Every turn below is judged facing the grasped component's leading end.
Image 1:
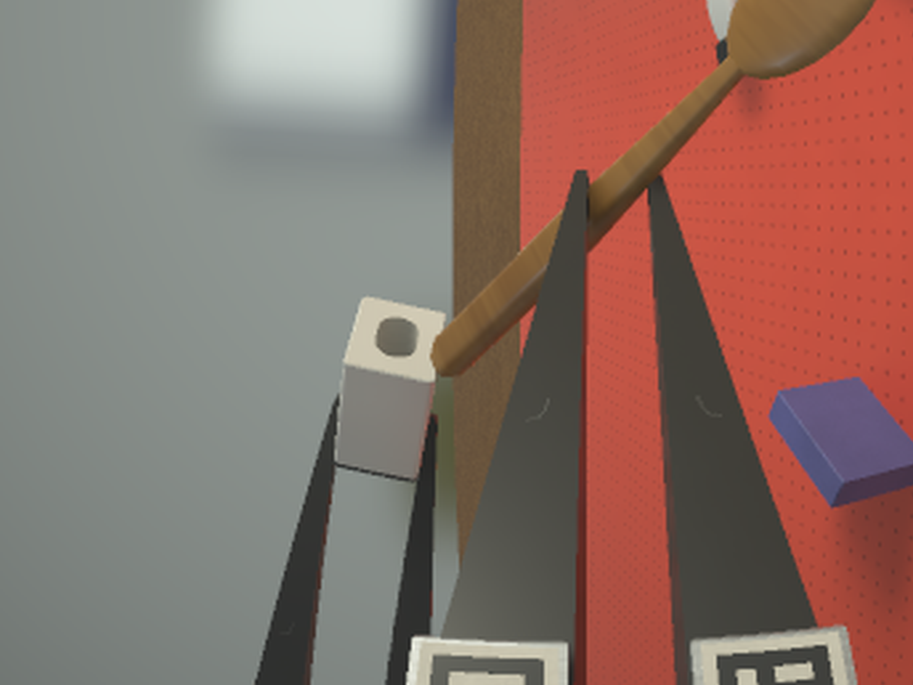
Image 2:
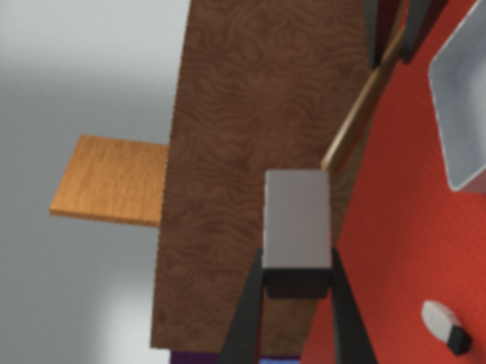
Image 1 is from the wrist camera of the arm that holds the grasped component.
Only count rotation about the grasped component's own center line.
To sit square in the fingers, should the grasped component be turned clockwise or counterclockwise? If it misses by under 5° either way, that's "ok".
Counterclockwise
